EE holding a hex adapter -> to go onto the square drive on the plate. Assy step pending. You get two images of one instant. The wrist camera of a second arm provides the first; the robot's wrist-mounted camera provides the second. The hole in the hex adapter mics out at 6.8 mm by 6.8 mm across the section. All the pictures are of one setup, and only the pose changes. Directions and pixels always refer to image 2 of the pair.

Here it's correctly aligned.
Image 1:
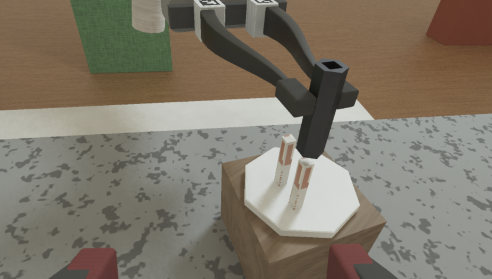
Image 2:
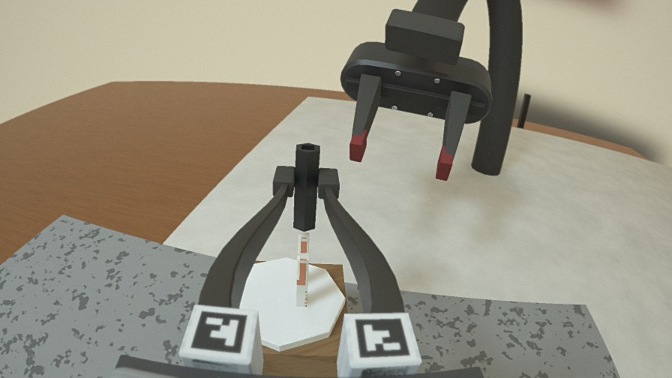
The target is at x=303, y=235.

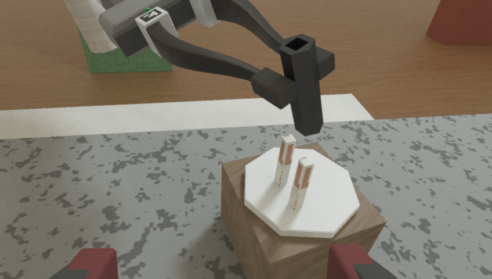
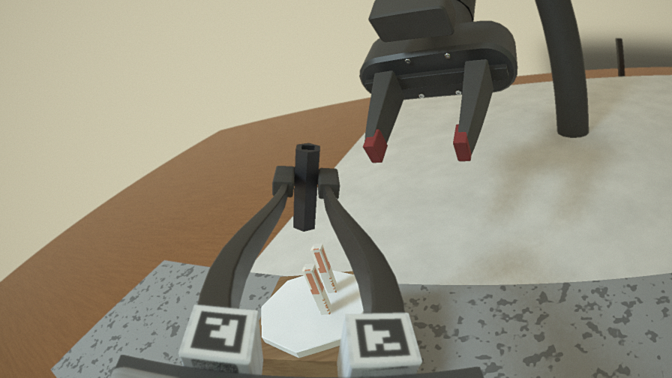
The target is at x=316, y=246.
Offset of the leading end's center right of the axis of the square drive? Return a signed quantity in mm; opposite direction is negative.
-2.4

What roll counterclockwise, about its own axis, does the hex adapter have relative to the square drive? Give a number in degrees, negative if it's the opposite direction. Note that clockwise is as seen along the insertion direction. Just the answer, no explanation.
13

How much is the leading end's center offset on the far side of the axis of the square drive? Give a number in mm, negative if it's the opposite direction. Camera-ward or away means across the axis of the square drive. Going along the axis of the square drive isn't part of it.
-4.4

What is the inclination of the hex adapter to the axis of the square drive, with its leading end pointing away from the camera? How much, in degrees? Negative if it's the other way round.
8

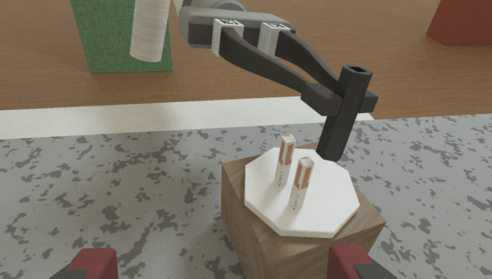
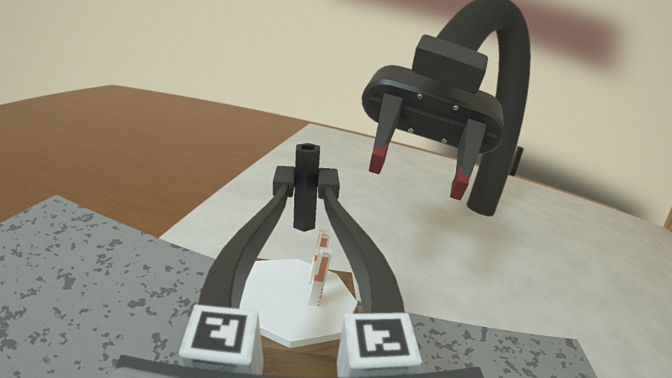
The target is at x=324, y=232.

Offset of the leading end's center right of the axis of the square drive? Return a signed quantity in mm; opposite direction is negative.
-12.4

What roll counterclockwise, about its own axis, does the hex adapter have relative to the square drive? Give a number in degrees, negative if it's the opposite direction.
1

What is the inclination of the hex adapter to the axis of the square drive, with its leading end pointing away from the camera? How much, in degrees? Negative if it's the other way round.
6

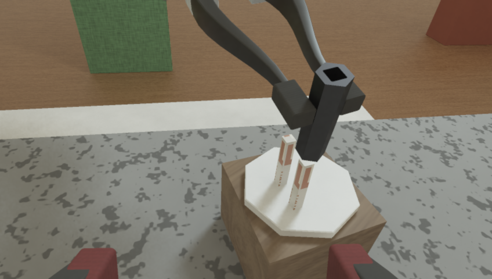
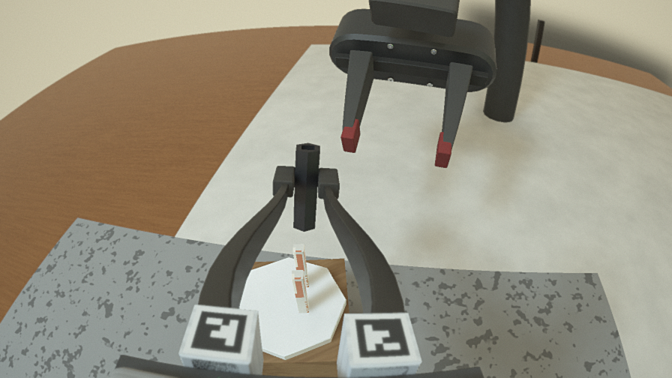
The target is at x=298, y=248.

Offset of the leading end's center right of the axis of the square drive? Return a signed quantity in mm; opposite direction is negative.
5.2

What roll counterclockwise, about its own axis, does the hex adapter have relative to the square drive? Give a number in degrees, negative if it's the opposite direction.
0

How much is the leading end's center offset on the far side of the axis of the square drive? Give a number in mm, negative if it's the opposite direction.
5.0

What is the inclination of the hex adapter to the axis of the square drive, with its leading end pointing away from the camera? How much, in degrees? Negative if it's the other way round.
-10

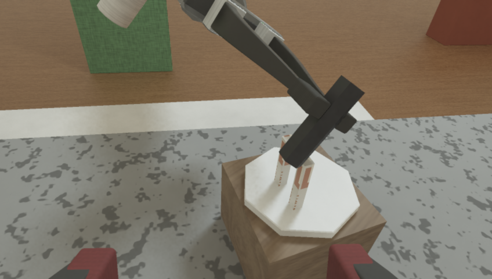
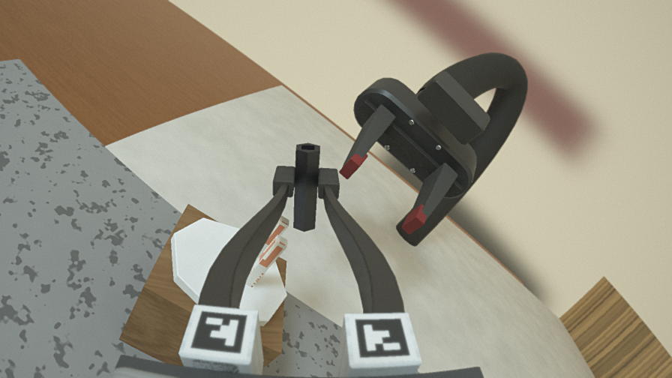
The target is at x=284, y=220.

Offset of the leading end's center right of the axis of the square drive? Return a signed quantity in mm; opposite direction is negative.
10.5

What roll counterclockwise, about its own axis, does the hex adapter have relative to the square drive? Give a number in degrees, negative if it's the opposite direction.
-1

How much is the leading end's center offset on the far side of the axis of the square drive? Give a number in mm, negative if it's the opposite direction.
3.4

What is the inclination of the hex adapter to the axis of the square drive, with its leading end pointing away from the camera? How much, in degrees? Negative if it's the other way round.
12
